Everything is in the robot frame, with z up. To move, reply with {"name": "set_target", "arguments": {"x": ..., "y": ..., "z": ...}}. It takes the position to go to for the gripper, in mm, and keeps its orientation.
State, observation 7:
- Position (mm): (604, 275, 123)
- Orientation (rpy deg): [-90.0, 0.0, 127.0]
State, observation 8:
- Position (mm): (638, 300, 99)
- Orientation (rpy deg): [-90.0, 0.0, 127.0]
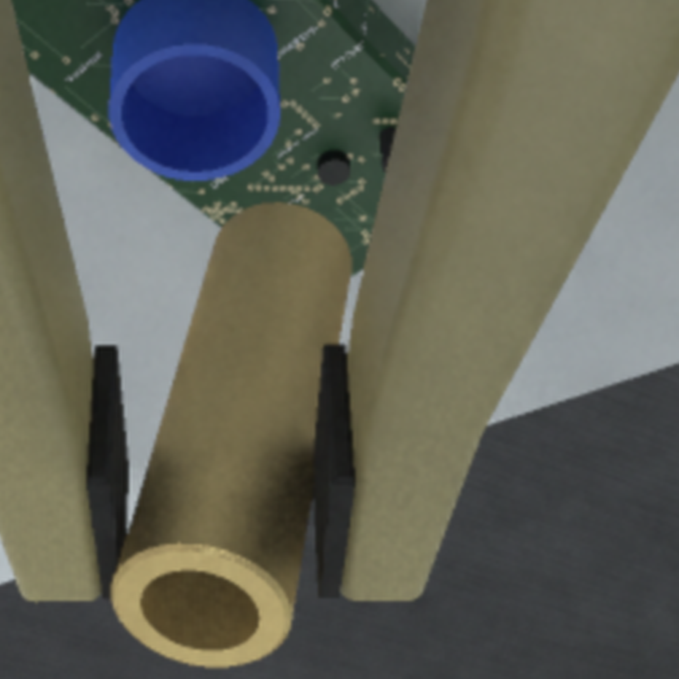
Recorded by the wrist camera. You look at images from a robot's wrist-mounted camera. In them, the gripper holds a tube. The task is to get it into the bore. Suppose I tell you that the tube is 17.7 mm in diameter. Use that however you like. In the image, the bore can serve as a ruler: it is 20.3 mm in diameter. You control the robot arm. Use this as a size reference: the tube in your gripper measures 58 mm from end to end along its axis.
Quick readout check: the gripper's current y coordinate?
300
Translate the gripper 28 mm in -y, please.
{"name": "set_target", "arguments": {"x": 638, "y": 272, "z": 99}}
